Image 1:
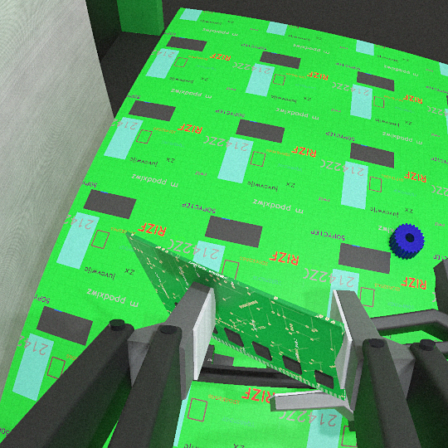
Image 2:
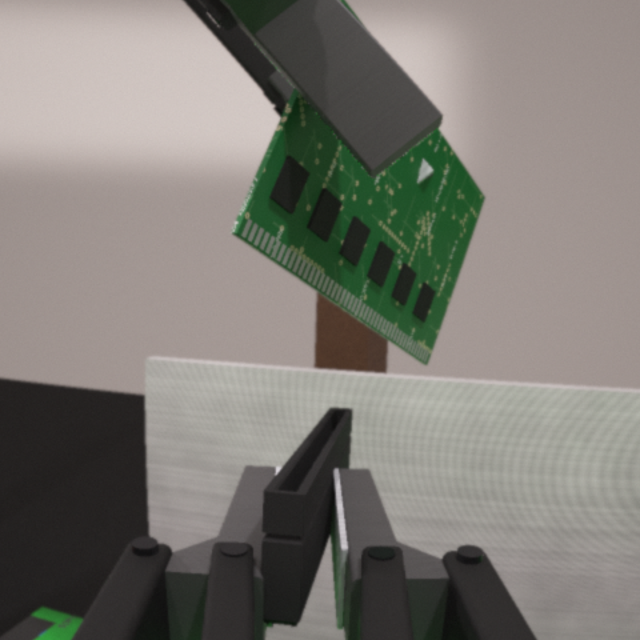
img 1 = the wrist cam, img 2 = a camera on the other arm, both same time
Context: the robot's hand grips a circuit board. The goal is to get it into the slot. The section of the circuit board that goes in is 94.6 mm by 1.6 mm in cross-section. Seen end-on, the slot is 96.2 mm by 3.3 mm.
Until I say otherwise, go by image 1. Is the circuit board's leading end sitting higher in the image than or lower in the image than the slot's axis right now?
higher
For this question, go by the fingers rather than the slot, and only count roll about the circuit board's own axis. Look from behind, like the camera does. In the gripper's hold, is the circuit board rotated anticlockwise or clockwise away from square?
It's rotated clockwise by 29 degrees.
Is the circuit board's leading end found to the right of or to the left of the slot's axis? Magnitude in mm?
left, 11 mm
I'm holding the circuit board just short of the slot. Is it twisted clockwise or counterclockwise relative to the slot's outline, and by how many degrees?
Clockwise, 28 degrees.
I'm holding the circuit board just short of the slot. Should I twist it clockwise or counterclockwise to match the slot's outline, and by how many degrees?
Counterclockwise, 28 degrees.
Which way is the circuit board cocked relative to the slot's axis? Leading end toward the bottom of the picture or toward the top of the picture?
down
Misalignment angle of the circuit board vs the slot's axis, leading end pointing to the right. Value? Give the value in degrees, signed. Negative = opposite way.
+10
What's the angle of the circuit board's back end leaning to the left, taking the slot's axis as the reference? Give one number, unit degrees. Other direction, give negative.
+10
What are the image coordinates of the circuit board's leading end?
(248, 354)
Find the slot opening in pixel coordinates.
(272, 375)
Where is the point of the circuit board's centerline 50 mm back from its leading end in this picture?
(220, 286)
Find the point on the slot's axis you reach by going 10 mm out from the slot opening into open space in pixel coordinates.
(272, 372)
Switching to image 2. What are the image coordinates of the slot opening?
(321, 437)
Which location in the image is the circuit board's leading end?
(351, 314)
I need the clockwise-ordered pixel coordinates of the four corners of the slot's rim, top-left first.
(335, 408), (346, 409), (296, 489), (277, 488)
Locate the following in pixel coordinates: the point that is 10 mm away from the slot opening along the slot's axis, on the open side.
(324, 394)
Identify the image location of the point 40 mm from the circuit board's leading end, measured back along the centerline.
(405, 170)
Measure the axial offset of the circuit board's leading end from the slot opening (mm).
28 mm
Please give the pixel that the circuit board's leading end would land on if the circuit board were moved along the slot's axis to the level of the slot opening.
(344, 430)
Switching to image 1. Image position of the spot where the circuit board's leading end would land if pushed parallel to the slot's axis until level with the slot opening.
(249, 365)
